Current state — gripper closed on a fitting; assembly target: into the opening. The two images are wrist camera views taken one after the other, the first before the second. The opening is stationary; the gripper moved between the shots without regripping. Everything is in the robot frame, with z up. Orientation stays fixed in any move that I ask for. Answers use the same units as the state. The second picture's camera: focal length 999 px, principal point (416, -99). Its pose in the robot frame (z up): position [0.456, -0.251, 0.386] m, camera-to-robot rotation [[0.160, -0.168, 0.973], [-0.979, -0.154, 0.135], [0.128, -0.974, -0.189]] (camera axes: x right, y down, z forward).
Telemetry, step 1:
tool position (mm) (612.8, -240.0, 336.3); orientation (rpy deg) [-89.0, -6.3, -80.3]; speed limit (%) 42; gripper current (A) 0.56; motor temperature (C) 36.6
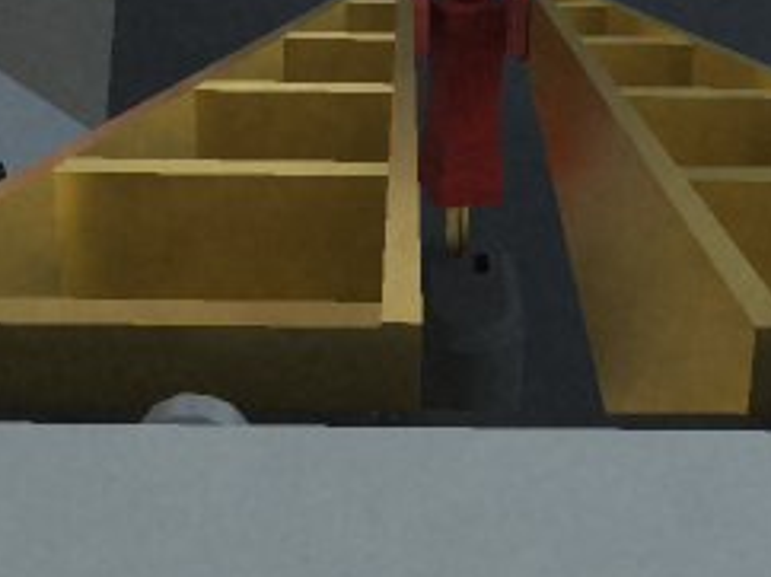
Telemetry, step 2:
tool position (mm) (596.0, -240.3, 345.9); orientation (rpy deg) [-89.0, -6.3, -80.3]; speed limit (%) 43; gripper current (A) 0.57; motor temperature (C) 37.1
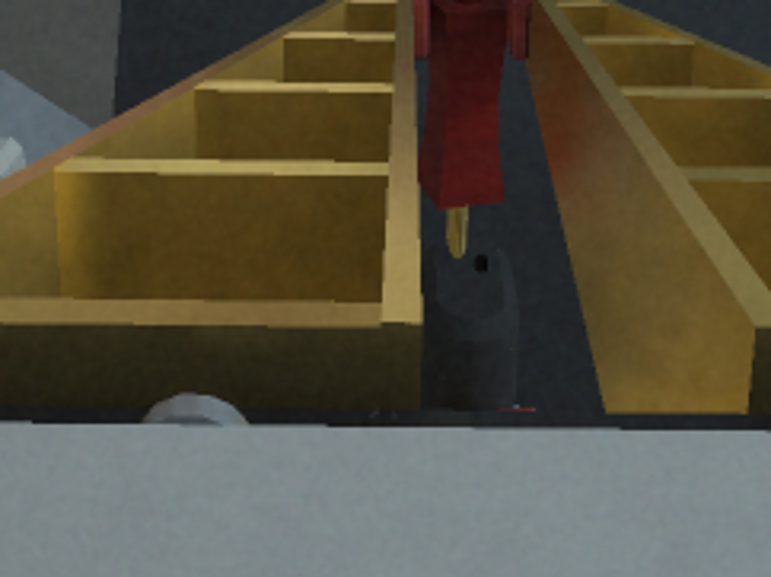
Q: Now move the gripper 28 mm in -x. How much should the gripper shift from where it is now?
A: (-28.0, 0.0, 0.0)
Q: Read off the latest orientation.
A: [-89.0, -6.3, -80.3]
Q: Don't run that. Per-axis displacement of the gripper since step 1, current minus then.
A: (-16.8, -0.3, 9.6)
